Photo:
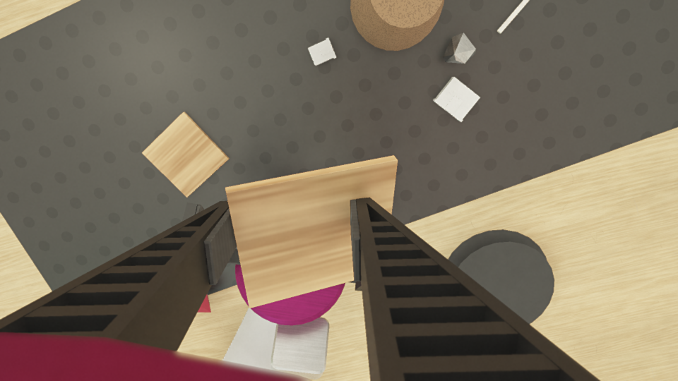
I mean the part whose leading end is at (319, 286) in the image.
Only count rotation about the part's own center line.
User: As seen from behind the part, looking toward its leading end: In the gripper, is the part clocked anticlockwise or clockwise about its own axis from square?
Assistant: anticlockwise
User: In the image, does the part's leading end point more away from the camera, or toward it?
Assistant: away
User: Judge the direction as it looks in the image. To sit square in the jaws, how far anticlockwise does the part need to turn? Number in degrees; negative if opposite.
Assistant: -18
